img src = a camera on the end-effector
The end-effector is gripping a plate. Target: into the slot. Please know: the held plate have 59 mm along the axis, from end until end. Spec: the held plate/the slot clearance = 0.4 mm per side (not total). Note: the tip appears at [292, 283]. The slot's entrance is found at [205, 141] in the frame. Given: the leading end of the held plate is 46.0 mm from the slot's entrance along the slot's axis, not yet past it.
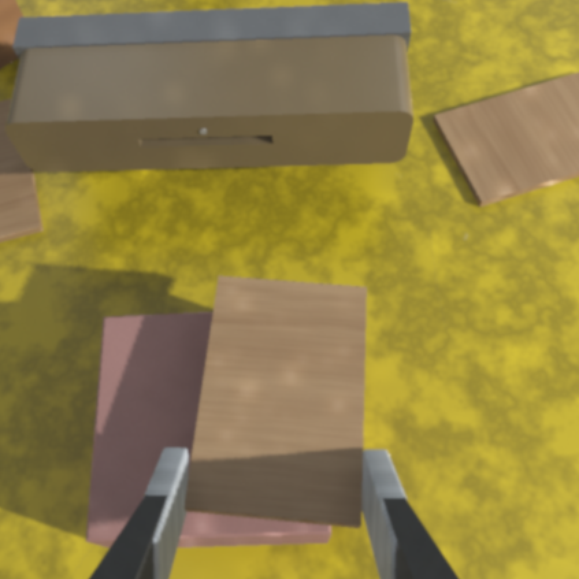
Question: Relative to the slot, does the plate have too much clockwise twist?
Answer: Yes.
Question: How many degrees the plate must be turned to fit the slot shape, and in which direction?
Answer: 2° counterclockwise
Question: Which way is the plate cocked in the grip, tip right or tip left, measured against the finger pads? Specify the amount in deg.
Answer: right, 5°
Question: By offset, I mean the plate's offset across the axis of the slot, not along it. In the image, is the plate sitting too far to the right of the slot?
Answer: Yes
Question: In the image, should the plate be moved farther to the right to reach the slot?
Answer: No
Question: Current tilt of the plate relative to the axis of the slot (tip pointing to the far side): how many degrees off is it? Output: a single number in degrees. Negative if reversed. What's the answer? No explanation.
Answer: 5
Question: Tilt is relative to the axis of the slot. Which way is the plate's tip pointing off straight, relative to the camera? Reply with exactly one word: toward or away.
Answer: away
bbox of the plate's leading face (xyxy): [218, 275, 366, 292]
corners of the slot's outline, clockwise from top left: [137, 139], [272, 135], [272, 143], [140, 147]
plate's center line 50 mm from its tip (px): [275, 476]
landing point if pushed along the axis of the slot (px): [291, 139]
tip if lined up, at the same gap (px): [197, 284]
